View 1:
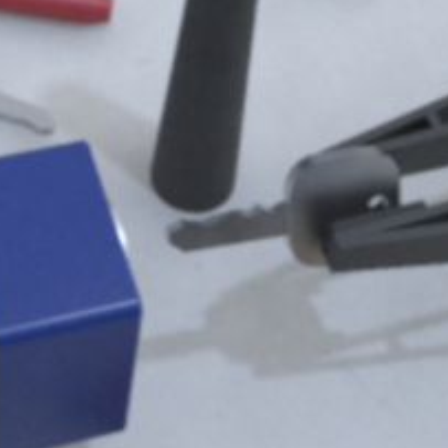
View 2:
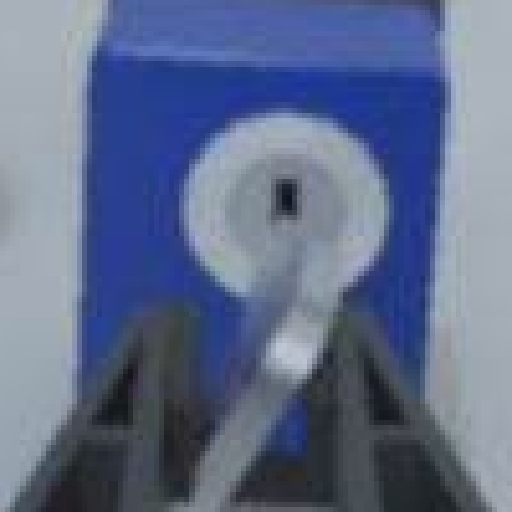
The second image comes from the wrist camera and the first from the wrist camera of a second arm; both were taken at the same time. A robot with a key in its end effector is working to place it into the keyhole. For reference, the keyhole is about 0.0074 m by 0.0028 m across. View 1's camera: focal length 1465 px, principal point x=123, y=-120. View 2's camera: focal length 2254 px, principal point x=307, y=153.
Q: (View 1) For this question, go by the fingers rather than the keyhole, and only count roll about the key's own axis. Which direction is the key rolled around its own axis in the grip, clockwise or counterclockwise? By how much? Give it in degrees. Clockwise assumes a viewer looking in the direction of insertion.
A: Clockwise, 30 degrees
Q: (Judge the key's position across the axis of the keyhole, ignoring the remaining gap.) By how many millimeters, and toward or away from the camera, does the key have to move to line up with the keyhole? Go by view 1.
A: 1 mm away from the camera.
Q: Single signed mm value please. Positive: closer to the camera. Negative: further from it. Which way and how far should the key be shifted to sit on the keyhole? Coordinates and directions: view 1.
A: -1
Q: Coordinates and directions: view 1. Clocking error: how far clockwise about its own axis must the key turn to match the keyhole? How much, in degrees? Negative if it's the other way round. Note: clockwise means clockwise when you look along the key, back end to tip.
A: -27
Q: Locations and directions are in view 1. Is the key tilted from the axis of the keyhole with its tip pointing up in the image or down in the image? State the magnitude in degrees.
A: Up, 3 degrees
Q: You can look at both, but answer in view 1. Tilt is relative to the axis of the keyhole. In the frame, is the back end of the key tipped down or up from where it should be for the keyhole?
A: down
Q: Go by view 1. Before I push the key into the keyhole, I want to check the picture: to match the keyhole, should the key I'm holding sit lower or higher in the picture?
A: lower
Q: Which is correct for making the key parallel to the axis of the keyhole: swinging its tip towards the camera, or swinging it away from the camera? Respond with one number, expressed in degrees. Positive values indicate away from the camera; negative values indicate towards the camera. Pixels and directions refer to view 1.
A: -1
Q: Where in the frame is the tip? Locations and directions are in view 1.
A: x=167, y=235
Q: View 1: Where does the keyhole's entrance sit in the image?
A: x=115, y=252
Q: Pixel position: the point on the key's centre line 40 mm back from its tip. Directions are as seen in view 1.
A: x=361, y=203
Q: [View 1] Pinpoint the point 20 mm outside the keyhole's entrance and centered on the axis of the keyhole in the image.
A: x=213, y=231
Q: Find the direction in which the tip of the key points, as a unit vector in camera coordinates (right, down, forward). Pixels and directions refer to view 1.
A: [-0.97, 0.10, -0.22]
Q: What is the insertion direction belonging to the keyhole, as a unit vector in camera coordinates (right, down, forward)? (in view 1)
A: [-0.96, 0.14, -0.25]
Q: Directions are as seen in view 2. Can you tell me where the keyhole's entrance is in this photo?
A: x=285, y=211
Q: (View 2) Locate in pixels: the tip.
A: x=285, y=229
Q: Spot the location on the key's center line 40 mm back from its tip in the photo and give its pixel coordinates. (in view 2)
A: x=251, y=395
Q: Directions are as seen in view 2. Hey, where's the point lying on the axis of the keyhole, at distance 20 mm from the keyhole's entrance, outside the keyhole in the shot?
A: x=280, y=281
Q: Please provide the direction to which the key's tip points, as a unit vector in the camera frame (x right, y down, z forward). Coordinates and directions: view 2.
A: [0.06, -0.32, 0.94]
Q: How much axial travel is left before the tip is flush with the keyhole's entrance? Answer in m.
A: 0.010 m
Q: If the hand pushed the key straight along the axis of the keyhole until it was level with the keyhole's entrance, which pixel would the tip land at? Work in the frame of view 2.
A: x=287, y=195
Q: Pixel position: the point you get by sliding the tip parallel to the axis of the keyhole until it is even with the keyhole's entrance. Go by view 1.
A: x=115, y=246
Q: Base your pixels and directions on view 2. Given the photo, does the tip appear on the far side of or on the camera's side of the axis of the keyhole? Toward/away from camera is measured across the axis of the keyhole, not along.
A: Camera's side
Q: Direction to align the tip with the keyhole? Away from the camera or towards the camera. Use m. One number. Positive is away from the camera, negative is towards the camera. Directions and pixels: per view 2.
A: 0.002
